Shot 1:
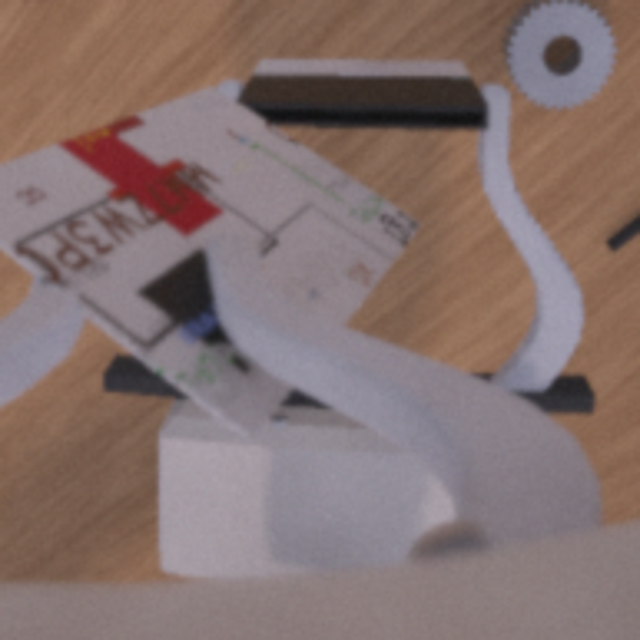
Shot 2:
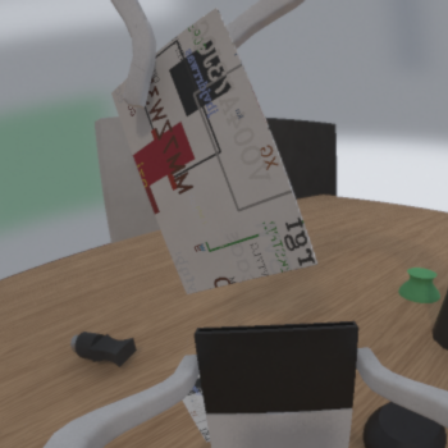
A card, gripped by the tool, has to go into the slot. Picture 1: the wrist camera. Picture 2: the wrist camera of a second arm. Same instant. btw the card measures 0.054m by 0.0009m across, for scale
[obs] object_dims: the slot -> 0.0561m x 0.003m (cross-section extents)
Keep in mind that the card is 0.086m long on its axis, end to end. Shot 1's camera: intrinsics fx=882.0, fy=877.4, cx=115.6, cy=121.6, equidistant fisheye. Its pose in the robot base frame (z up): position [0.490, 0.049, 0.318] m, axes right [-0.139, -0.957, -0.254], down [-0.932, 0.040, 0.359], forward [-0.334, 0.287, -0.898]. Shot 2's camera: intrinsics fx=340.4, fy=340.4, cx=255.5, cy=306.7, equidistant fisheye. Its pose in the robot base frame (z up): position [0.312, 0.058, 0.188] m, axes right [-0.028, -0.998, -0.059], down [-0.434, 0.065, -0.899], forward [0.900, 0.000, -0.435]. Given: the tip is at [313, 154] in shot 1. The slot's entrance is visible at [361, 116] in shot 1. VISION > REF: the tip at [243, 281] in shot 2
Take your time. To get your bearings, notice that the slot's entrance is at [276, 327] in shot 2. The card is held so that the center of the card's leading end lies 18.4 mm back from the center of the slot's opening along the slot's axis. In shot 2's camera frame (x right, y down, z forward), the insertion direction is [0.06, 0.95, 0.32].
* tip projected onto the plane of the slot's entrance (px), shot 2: [247, 332]
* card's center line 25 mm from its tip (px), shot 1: [267, 185]
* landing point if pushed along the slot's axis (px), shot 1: [317, 132]
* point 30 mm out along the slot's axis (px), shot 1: [361, 152]

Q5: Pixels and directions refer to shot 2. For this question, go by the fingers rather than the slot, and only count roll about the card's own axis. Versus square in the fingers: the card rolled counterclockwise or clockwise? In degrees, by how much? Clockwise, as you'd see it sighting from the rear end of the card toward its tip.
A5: 29° clockwise
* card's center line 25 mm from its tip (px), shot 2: [216, 209]

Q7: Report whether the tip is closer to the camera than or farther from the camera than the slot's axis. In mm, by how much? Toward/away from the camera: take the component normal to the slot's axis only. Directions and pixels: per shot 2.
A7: 3 mm closer

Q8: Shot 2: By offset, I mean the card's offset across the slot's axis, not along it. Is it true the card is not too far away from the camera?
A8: Yes

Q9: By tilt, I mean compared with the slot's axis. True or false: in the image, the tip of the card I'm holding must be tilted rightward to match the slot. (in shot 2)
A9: False

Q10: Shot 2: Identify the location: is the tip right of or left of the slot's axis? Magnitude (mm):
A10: 10 mm left

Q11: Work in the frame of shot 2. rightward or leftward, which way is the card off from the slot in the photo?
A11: leftward

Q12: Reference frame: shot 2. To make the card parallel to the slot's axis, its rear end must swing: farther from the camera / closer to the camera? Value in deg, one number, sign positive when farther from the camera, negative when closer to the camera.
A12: -2
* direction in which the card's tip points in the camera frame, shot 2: [0.34, 0.90, 0.27]
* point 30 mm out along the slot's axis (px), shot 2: [272, 243]

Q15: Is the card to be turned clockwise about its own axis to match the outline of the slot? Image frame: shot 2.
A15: no

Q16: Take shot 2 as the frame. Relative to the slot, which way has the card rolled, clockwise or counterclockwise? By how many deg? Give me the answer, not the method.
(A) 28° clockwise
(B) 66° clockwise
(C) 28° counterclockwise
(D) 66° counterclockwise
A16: A
